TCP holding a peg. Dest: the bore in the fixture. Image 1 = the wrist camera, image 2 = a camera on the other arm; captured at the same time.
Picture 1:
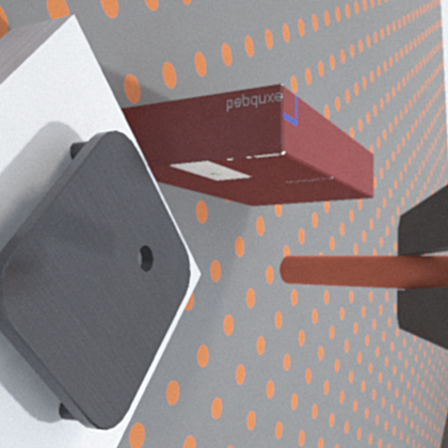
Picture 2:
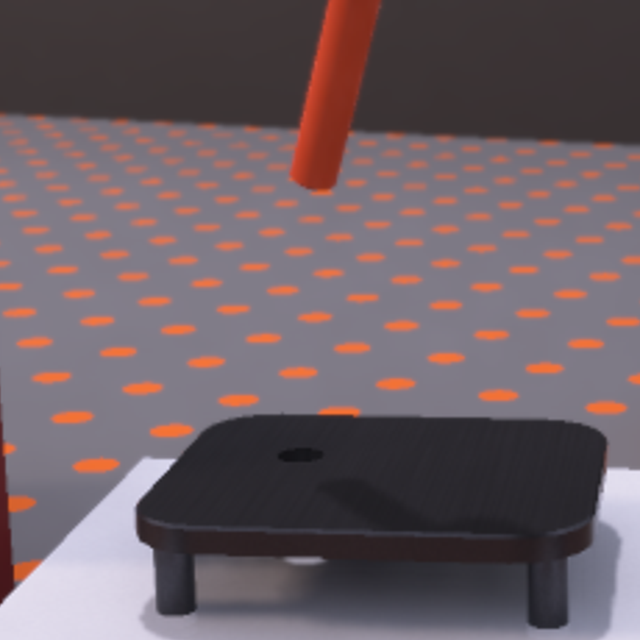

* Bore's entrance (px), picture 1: (145, 258)
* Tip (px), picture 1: (287, 269)
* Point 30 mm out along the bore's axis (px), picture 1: (259, 254)
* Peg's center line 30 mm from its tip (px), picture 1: (407, 272)
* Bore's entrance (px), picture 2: (300, 455)
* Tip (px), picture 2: (312, 181)
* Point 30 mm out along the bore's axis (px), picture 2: (292, 235)
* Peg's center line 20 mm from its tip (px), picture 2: (345, 40)
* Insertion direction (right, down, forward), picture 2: [0.01, 0.97, 0.23]
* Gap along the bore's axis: 0.0367 m
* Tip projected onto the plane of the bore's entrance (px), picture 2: (321, 450)
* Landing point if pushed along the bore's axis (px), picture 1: (146, 272)
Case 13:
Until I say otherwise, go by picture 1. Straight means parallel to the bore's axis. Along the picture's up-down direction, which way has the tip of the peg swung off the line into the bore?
Upward
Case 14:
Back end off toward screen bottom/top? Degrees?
Toward screen bottom, 2°
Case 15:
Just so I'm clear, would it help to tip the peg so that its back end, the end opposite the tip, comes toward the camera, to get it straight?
No
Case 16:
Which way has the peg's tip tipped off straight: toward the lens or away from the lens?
Away from the lens, by 22°.
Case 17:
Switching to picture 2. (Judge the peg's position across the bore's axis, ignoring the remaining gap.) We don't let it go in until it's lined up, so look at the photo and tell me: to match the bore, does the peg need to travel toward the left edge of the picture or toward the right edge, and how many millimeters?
Toward the left edge, 2.9 mm
